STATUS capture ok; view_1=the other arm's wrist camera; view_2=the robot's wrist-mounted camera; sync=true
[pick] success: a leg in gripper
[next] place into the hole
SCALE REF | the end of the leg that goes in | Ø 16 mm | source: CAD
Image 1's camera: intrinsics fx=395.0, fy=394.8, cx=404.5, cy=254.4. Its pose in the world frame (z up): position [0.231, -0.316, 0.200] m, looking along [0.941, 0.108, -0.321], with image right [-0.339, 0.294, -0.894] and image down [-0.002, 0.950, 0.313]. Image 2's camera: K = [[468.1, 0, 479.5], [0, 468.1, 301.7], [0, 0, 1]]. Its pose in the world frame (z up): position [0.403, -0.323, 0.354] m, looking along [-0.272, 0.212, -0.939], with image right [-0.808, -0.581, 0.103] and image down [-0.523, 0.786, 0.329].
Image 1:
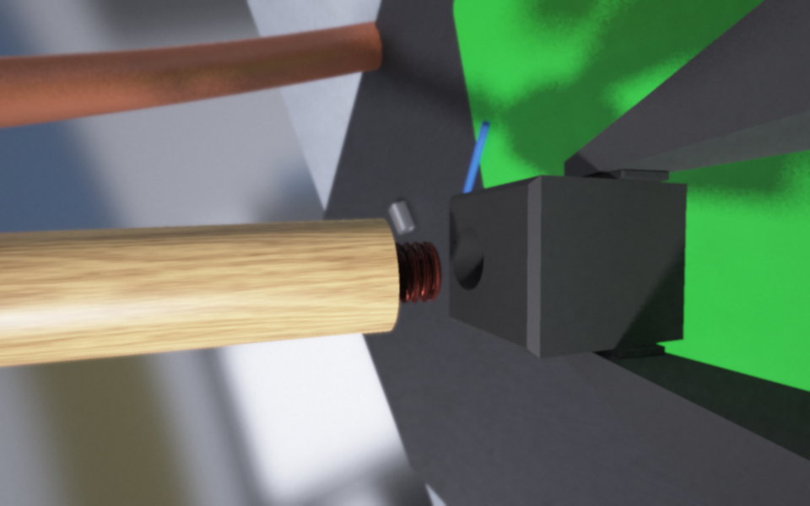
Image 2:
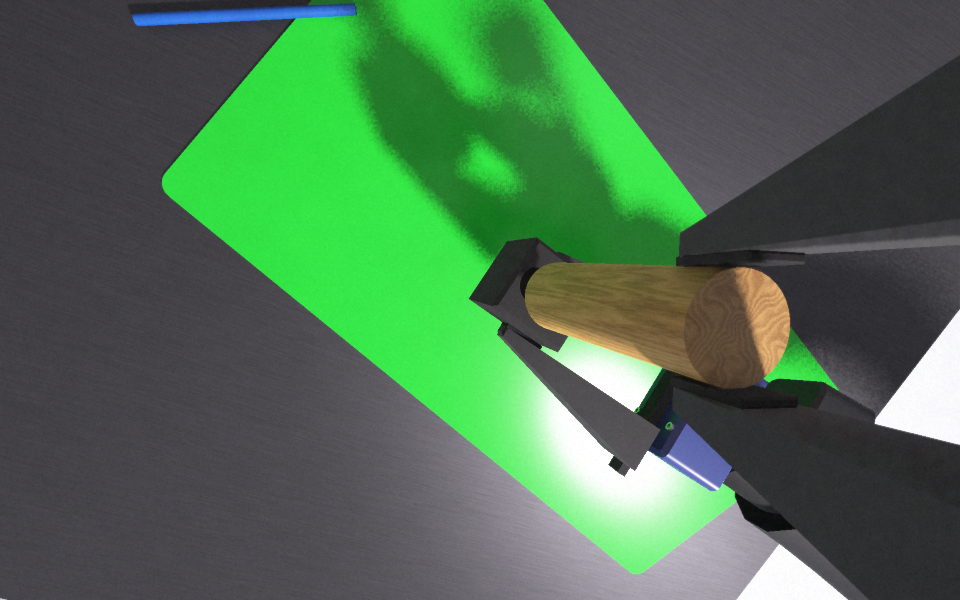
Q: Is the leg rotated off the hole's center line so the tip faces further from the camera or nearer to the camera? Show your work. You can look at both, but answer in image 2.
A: If it were straight, the leg would be seen about 24° from end-on
It's seen about 20° from end-on
Its tail end leans 24 - 20 = 4° nearer to the camera, so its tip points further from the camera
=> Further

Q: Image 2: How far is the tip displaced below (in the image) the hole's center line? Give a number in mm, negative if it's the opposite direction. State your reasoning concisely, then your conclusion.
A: Tip at [546, 294], hole at [537, 285]
Gap along the axis ≈ 11.4 mm
Pushed straight in, it lands at [536, 293]
Its miss has a component of 7.4 px toward the bottom of the picture
Scale that way ≈ 2.16 px/mm
Offset = 7.4 / 2.16 = 3.4 mm
=> 3.4
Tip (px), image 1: [431, 271]
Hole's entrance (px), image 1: [466, 258]
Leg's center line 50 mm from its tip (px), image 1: [221, 284]
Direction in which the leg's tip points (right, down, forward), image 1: [0.96, -0.05, 0.28]
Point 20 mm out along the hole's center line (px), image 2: [556, 287]
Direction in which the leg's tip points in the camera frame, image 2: [-0.21, -0.08, 0.98]
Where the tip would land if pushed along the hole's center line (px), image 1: [469, 269]

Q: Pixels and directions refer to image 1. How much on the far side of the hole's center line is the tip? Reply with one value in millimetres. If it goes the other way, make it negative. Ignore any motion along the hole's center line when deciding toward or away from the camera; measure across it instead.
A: -1.4

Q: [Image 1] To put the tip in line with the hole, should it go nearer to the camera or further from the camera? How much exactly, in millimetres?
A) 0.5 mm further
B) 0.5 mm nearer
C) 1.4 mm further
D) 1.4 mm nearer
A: C

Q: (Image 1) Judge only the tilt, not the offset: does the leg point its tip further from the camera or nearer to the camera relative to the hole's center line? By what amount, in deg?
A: Nearer, 3°

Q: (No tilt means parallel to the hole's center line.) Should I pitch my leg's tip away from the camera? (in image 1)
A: Yes.

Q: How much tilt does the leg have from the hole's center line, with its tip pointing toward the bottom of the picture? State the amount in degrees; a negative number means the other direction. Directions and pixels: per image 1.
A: -2

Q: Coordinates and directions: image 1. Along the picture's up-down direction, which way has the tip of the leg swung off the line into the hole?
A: Upward
